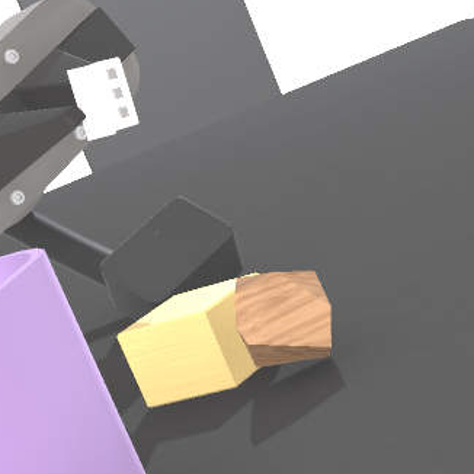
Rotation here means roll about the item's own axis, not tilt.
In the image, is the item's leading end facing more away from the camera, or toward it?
toward
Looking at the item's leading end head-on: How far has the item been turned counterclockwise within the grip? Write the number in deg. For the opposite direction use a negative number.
-28.0
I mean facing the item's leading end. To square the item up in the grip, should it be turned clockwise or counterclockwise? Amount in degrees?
28.0° counterclockwise
